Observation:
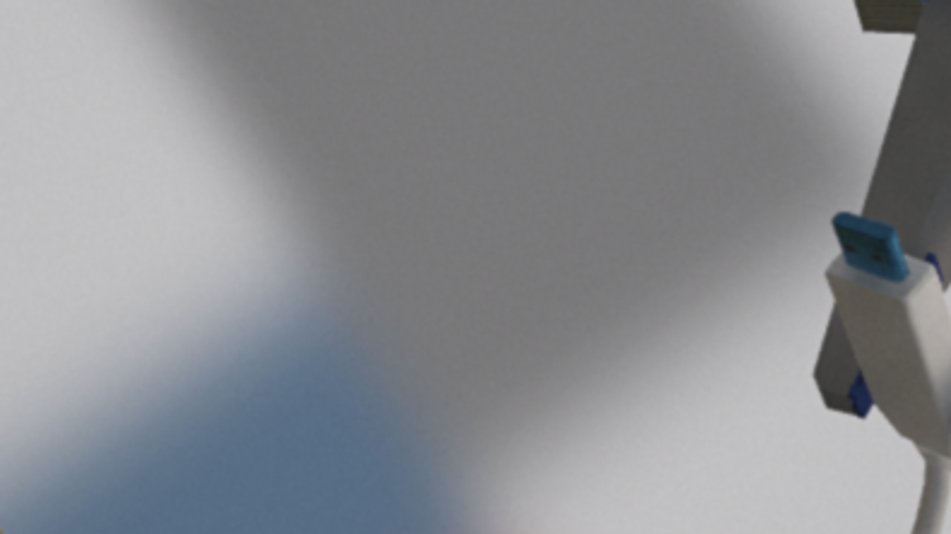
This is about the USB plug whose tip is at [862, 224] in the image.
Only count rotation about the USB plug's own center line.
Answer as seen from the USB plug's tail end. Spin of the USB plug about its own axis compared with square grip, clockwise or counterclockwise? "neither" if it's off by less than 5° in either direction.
counterclockwise
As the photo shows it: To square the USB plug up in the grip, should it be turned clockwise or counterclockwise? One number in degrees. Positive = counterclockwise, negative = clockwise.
+11.4
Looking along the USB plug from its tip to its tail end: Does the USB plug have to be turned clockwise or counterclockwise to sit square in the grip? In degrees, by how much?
counterclockwise, 11.4°
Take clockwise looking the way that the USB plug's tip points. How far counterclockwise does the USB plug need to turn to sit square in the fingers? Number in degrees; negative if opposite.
-11.4
